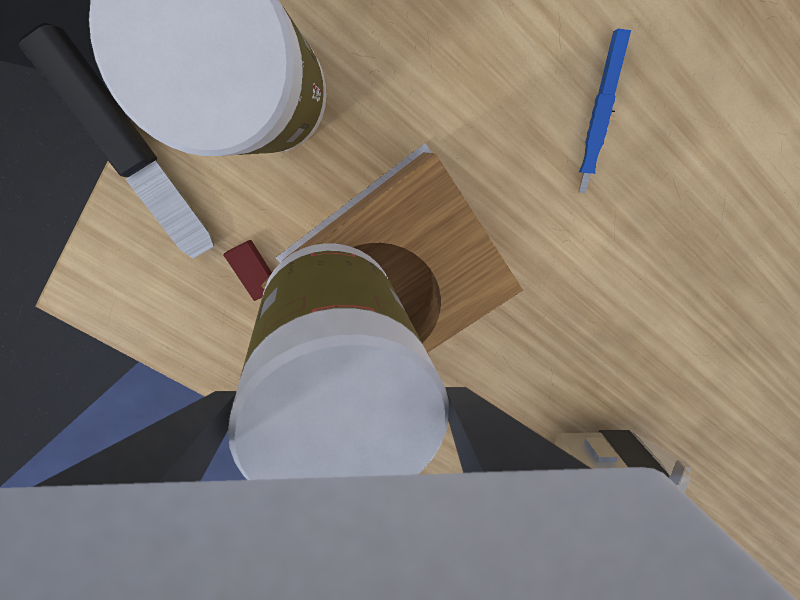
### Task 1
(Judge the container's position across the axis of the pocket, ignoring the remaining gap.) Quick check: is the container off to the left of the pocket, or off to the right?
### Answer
It's off to the left.

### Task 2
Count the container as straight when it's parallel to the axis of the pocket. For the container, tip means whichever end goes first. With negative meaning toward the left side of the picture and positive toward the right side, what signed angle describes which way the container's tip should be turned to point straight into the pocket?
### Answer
+9°

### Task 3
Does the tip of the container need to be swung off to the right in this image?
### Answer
Yes.

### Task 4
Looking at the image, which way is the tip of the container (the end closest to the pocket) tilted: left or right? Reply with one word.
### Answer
left
